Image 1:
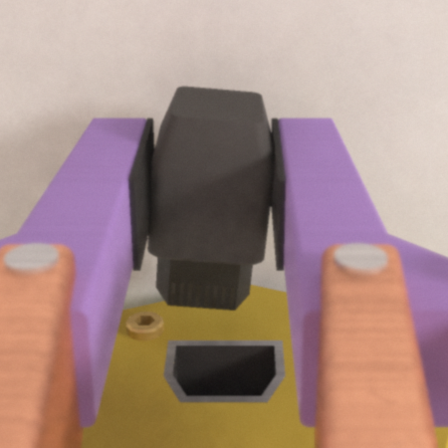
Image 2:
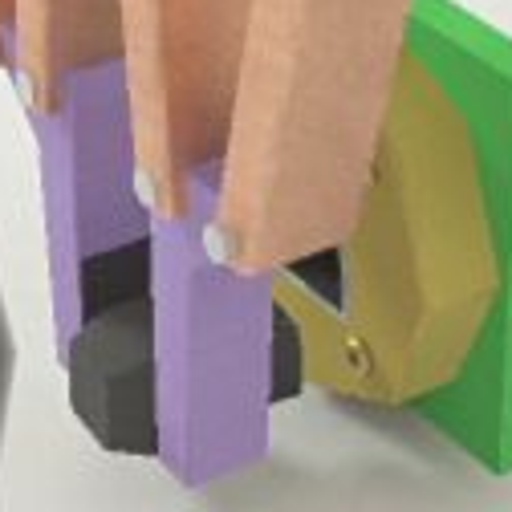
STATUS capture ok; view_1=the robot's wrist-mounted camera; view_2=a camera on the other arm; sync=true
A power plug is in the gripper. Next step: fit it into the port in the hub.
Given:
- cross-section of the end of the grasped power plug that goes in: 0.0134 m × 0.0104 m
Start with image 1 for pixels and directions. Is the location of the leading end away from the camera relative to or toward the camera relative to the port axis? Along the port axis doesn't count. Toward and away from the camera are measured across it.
away
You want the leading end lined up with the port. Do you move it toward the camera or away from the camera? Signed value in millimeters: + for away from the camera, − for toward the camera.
-8.7
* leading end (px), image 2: [279, 337]
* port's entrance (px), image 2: [313, 255]
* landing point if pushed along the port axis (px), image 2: [326, 319]
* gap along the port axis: 7.6 mm
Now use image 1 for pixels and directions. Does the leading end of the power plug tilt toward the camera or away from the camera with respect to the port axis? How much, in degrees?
away, 2°
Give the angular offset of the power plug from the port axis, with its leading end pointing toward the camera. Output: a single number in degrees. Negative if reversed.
-2
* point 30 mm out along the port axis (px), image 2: [121, 328]
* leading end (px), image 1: [202, 288]
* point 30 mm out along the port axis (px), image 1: [223, 168]
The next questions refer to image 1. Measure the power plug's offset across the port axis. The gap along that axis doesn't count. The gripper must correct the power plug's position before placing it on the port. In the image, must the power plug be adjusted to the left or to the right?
To the right
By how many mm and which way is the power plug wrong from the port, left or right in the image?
2.9 mm left
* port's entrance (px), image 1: [224, 369]
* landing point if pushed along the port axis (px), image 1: [203, 333]
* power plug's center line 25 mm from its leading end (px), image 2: [110, 388]
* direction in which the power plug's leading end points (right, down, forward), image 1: [-0.09, 0.91, 0.39]
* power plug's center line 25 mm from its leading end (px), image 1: [216, 126]
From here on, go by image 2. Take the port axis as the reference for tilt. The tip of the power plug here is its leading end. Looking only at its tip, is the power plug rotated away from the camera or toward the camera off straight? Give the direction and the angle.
Toward the camera, 3°
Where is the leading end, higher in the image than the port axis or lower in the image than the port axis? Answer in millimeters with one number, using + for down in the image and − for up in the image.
8.7
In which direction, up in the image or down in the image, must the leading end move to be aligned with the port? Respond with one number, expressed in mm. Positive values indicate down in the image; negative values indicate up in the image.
-8.7
